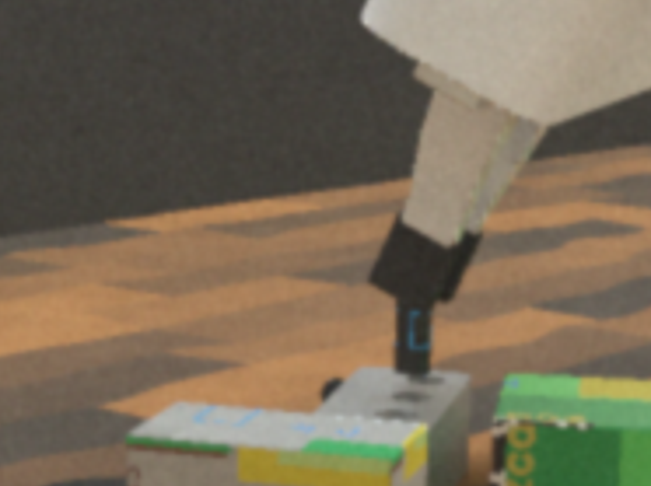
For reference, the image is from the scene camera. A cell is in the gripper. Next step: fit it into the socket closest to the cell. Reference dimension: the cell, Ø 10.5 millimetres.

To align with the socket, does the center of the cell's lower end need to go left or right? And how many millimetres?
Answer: 0.1 mm left
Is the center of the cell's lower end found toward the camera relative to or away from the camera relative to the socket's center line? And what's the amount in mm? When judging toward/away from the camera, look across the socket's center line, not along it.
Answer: Unclear from this view: probably between 11.0 mm toward and 8.0 mm away. A closer look or another angle would help.
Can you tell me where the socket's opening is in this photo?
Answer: [411, 396]
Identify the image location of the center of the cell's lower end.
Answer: [412, 372]
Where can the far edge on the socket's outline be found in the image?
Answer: [411, 392]
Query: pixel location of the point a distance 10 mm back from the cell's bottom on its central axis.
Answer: [413, 337]
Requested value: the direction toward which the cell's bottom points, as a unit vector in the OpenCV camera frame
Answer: [-0.05, 0.92, 0.39]
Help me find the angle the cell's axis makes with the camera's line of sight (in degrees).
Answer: 78
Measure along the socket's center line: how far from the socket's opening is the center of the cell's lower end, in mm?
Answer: 6.9 mm
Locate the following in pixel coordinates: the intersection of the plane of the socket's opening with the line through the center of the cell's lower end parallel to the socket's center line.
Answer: [411, 396]
